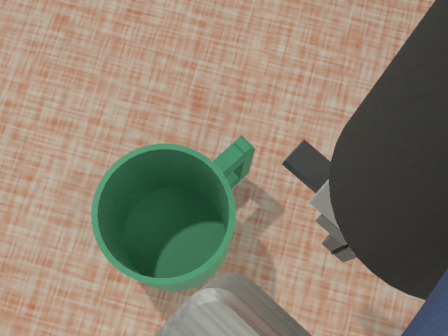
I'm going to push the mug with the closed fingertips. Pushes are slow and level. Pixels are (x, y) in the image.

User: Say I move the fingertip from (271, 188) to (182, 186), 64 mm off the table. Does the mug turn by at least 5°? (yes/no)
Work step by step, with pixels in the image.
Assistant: In the image, it goes mostly left.
The center of mass is at (177, 221). Projected to the push's height, it's at (174, 213).
The push's line passes above the center of mass.
Pushing left, above the center of mass, turns it counterclockwise.
Answer: yes
